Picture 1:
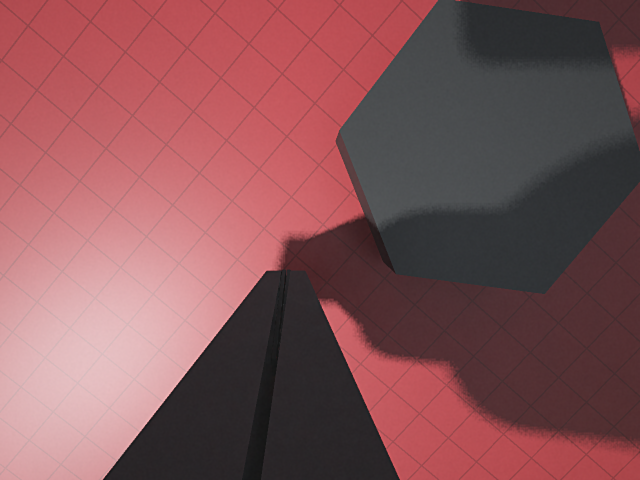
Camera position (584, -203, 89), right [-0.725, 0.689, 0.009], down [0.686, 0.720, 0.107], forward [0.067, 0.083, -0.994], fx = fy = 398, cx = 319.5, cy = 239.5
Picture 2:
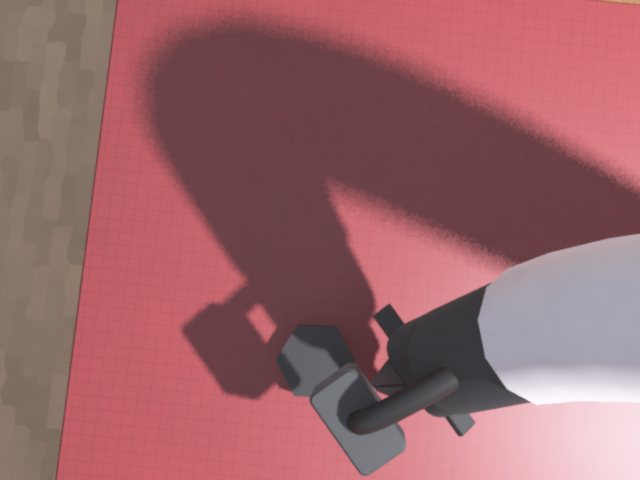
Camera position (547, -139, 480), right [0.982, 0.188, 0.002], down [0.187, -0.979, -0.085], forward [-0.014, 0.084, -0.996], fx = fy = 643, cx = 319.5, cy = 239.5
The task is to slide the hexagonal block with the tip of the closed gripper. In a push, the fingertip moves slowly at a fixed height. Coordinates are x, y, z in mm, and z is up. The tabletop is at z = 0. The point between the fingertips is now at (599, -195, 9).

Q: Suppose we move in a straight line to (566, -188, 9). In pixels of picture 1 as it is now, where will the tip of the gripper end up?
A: (430, 189)

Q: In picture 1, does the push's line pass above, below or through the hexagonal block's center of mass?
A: Through it

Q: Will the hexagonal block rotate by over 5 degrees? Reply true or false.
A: false
